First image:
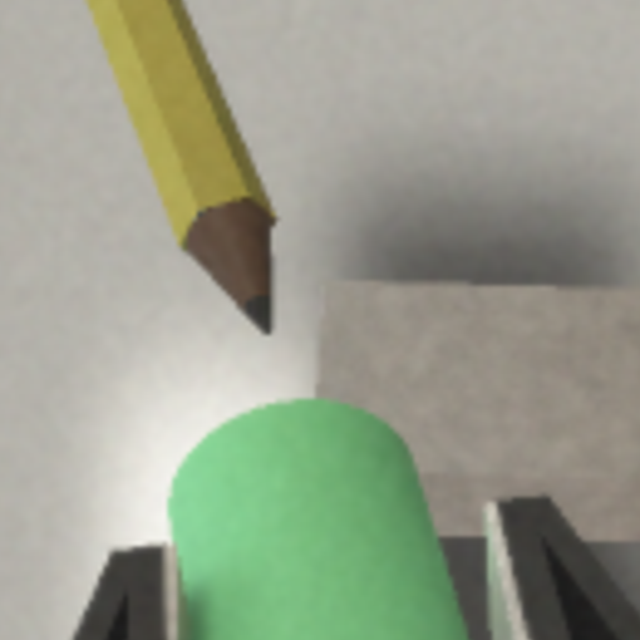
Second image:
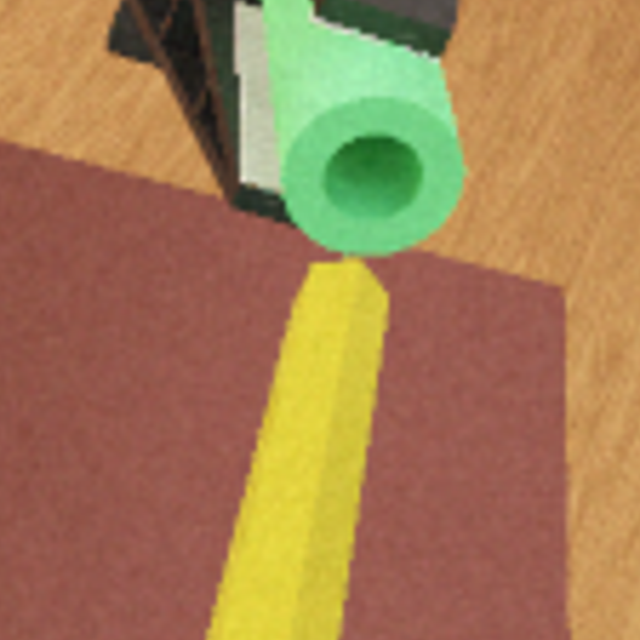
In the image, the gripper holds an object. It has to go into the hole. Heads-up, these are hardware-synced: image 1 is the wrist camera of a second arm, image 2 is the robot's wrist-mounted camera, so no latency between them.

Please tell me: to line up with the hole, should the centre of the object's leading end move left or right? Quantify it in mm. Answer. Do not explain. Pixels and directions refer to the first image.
left, 0.9 mm

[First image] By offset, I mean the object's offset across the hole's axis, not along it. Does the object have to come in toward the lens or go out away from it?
out

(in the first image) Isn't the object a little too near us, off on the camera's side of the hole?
Yes

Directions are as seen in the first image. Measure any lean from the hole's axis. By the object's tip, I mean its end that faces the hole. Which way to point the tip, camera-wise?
Toward the camera.
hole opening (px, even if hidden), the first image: (293, 497)
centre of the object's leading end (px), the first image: (268, 331)
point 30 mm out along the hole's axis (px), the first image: (242, 263)
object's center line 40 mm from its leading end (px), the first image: (142, 19)
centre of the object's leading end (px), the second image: (350, 257)
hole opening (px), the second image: (372, 178)
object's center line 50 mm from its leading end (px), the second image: (300, 498)
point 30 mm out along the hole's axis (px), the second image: (403, 351)
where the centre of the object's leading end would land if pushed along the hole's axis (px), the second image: (337, 173)
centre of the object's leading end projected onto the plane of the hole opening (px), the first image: (297, 459)
